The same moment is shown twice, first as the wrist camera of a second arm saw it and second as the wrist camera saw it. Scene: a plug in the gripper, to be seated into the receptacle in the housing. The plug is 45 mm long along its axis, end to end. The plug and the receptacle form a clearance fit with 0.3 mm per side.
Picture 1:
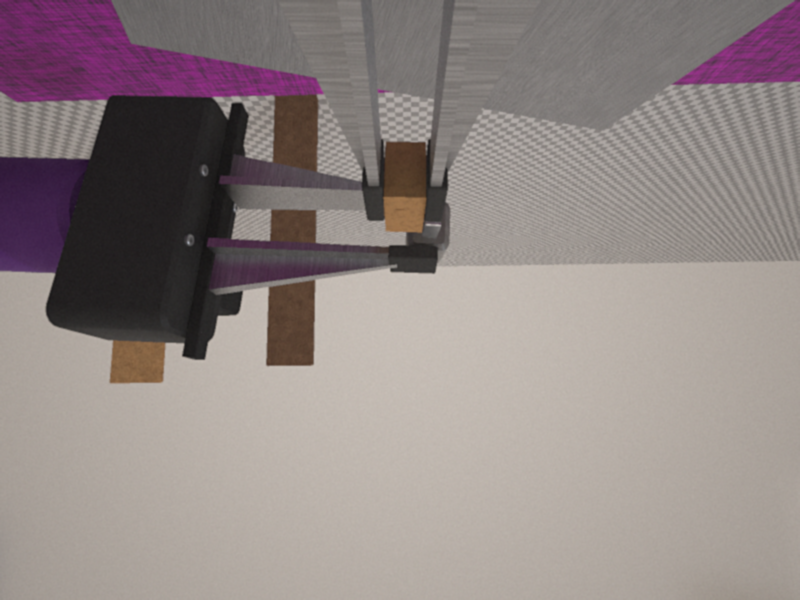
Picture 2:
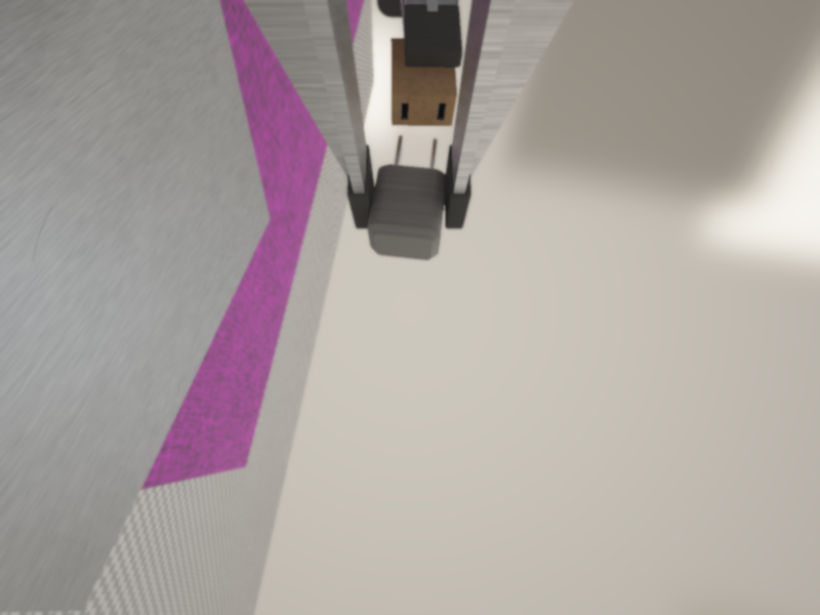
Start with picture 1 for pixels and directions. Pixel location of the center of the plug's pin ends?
x=434, y=208
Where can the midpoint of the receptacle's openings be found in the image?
x=404, y=207
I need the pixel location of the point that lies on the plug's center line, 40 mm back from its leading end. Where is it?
x=424, y=238
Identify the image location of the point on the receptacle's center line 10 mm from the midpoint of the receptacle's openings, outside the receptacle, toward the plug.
x=403, y=219
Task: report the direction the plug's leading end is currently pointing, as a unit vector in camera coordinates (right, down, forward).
[0.03, -0.16, -0.99]
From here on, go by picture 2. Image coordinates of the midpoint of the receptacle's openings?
x=422, y=111
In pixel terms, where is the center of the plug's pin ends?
x=417, y=142
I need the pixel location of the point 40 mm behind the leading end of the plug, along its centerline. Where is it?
x=404, y=235
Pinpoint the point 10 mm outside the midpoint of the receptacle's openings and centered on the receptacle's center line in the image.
x=423, y=135
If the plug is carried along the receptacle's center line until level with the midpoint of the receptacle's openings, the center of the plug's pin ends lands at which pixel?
x=417, y=136
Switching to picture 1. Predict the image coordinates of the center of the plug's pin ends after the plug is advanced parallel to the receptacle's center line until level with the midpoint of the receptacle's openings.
x=434, y=205
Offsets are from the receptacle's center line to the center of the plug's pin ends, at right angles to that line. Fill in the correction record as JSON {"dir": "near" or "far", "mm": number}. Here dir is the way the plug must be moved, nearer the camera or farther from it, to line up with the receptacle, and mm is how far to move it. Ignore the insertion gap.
{"dir": "near", "mm": 2}
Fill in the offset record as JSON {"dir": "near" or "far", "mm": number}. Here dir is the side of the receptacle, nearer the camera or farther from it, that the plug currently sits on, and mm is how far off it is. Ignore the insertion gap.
{"dir": "far", "mm": 2}
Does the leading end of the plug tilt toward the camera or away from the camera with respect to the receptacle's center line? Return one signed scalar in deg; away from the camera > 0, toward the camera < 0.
-7.6
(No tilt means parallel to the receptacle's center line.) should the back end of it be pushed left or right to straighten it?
right
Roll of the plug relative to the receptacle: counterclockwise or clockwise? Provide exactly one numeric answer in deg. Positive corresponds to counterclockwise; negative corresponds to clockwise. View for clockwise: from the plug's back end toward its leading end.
1.6
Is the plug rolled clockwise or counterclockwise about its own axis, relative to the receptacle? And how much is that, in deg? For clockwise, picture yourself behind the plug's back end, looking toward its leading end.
counterclockwise, 1.6°
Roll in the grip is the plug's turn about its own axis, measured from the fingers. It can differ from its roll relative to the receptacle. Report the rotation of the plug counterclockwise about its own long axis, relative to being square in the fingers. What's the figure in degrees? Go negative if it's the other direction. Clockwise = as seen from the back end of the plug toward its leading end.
-0.2
